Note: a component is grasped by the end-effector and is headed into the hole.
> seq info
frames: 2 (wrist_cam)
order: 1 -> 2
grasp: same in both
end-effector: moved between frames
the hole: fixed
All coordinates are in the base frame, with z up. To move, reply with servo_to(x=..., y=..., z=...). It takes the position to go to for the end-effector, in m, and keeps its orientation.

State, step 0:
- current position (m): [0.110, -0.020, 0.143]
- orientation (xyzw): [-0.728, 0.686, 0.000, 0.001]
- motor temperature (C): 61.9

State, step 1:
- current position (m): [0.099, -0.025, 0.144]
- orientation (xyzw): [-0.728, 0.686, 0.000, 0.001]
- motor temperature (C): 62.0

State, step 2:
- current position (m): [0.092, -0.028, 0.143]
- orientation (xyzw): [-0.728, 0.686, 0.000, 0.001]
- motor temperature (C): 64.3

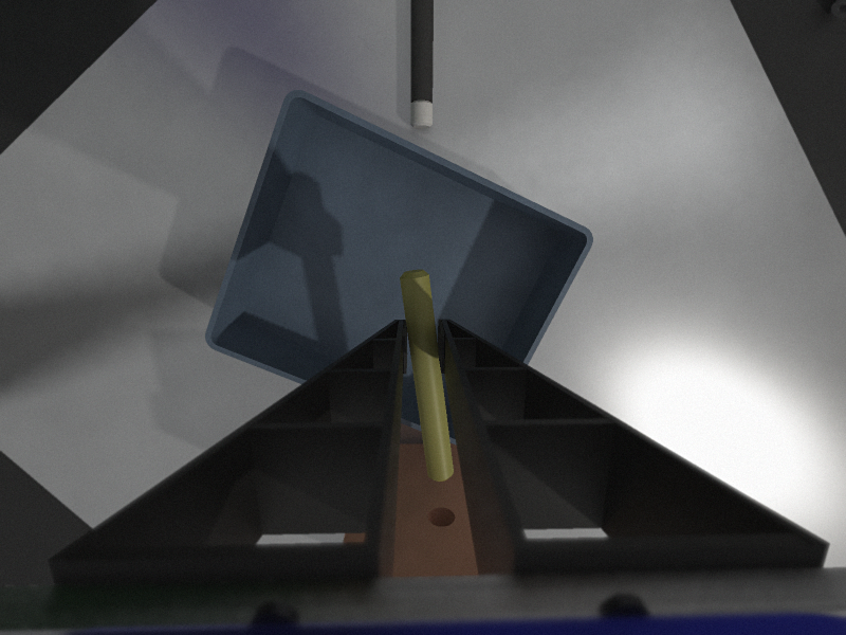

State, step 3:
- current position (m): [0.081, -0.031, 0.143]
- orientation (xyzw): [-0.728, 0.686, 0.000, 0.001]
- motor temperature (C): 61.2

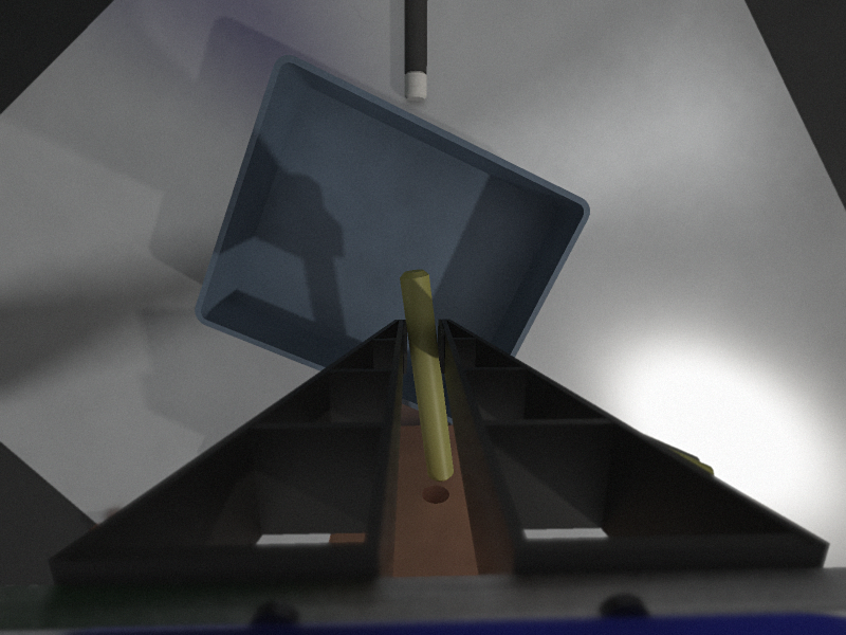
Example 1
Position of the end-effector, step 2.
[0.092, -0.028, 0.143]

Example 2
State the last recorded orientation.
[-0.728, 0.686, 0.000, 0.001]

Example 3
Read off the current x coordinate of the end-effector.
0.081
